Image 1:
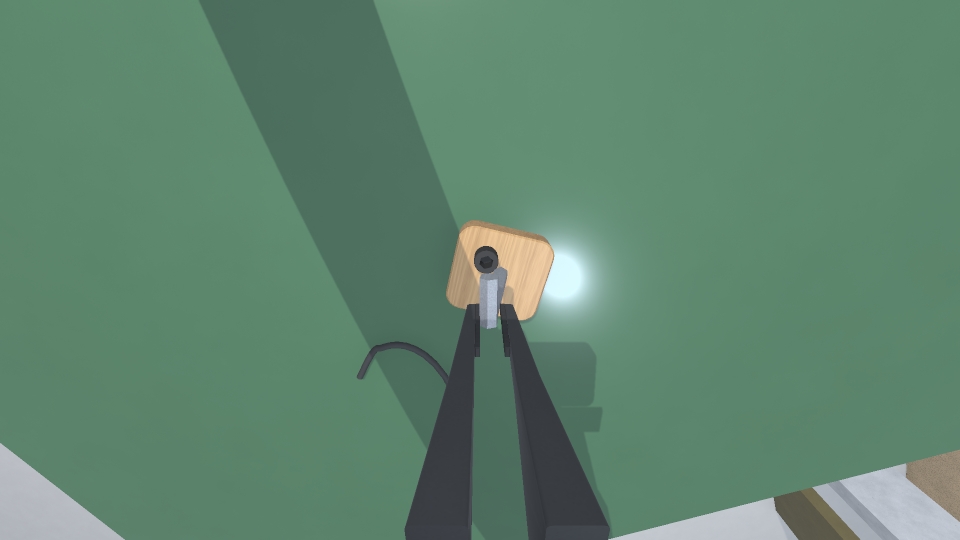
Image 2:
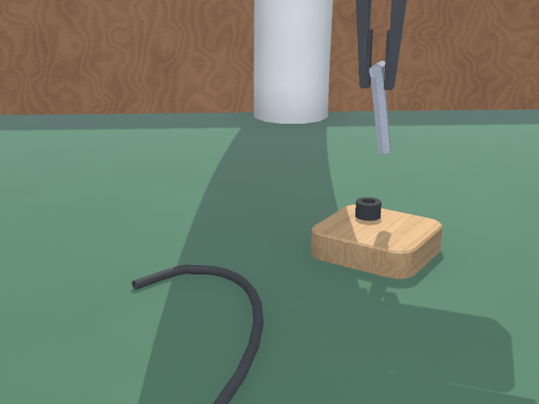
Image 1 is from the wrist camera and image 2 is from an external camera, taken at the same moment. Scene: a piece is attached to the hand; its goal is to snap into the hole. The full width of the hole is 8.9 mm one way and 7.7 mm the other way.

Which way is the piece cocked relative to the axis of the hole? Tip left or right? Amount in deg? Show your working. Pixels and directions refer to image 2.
Tip at (385, 153)
50 mm back along its center line: (376, 67)
If it were straight, that would be at (390, 67)
The difference has a component of 13.5 px left
At about 1.79 px/mm, that's 13.5 / 1.79 = 7.5 mm
Its tail end leans asin(7.5 / 50) = 9° that way, so its tip points right
Answer: 9° right
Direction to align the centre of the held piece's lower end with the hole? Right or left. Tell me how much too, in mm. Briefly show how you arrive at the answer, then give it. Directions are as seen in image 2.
Tip at (385, 153), hole at (368, 201)
Gap along the axis ≈ 28.9 mm
Pushed straight in, it lands at (382, 199)
Its miss has a component of 13.6 px right
Scale that way ≈ 1.69 px/mm
Offset = 13.6 / 1.69 = 8.0 mm
Answer: 8.0 mm left
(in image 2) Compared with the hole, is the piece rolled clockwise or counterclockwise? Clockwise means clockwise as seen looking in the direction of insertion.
counterclockwise
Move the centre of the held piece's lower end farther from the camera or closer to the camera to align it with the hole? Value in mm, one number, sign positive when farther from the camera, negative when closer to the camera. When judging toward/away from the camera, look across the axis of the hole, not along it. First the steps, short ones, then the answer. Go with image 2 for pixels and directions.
Image 2: tip at (385, 153), hole at (368, 201)
Image 1: tip at (500, 273), hole at (486, 262)
Let g be the gap along the axis, d the offset away from image 2's camera, and s the offset to the right in image 2
s ≈ 8.0 mm
In image 2 it looks 28.4 mm out along the axis: 0.94 g + 0.33 d = 28.4
In image 1 it looks 6.1 mm out along the axis: 0.36 g - 0.93 d - 0.13 s = 6.1
Solving: g = 29.0 mm, d = 3.5 mm
Answer: -3.5
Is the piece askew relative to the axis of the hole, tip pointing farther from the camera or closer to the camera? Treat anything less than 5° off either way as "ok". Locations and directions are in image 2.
ok
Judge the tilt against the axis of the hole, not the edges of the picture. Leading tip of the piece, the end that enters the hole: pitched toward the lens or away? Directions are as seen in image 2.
Toward the lens
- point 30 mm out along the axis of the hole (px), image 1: (487, 282)
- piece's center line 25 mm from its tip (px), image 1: (495, 292)
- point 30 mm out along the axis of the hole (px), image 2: (371, 152)
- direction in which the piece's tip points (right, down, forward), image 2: [0.14, 0.96, 0.25]
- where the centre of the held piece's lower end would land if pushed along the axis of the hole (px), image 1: (498, 255)
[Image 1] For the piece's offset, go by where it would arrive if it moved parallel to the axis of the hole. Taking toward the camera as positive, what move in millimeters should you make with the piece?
-4.2 mm
